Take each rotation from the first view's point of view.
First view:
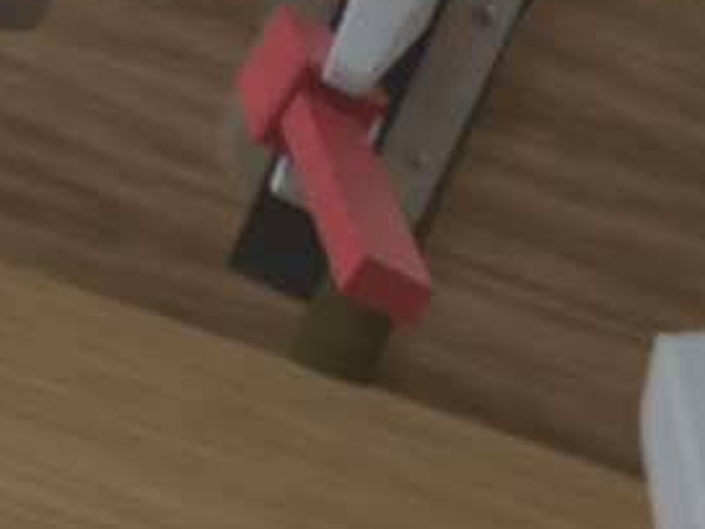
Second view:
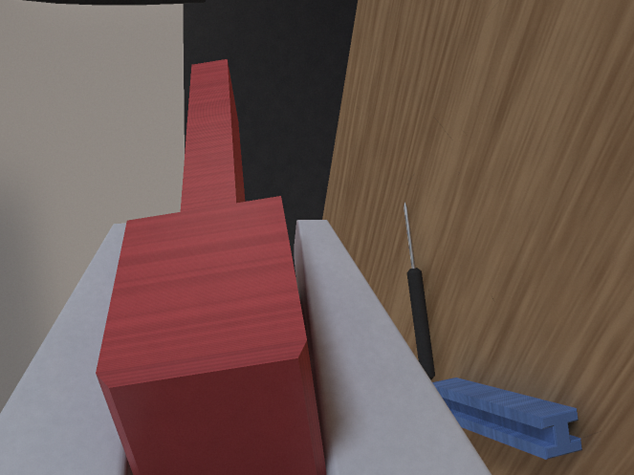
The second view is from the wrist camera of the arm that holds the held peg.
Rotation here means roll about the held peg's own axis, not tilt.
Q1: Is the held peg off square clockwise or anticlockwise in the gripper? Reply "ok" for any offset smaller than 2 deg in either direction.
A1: Clockwise

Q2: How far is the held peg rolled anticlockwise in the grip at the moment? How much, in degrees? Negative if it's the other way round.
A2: -9
